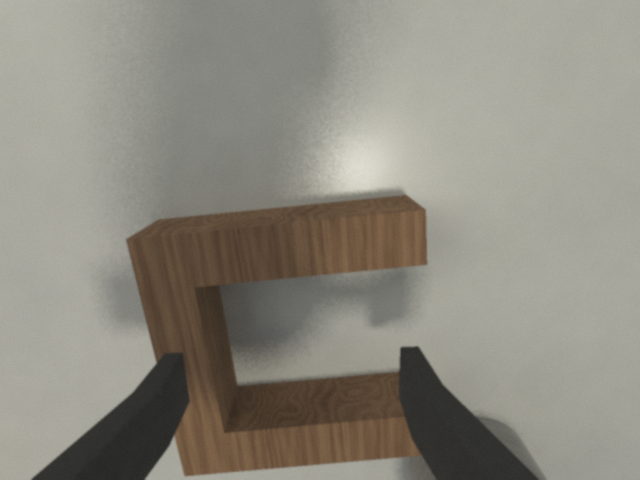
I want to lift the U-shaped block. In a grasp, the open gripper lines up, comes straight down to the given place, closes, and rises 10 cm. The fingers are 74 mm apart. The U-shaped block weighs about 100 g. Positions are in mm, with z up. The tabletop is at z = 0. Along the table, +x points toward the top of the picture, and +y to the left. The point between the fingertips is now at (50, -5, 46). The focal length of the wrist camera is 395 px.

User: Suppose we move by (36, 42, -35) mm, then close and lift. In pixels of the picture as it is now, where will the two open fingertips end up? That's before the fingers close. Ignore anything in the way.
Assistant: (102, 249) and (284, 244)

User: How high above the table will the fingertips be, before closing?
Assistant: 10 mm

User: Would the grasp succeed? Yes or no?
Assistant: No

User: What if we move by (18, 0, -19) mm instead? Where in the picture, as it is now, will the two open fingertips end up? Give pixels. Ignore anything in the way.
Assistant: (197, 308) and (391, 303)

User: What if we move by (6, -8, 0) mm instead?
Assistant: (209, 362) and (424, 356)

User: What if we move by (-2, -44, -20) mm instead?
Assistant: (314, 351) and (499, 346)
